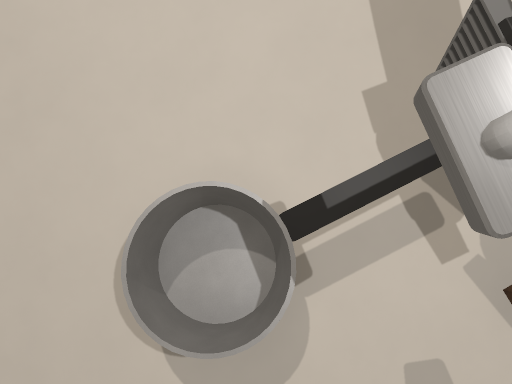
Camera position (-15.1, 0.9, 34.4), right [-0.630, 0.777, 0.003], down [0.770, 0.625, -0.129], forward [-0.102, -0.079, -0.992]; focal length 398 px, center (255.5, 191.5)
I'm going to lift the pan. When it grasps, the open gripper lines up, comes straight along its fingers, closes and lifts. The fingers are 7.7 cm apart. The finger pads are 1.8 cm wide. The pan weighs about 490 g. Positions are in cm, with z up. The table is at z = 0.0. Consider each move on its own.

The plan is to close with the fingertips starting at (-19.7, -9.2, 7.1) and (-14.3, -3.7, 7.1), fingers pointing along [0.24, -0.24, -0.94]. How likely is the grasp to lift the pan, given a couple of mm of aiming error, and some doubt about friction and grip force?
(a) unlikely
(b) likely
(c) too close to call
a

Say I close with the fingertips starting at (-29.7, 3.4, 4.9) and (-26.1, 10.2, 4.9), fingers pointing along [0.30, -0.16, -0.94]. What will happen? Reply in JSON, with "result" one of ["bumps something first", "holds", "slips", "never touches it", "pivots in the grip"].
{"result": "pivots in the grip"}

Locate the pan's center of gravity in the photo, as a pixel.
(225, 259)
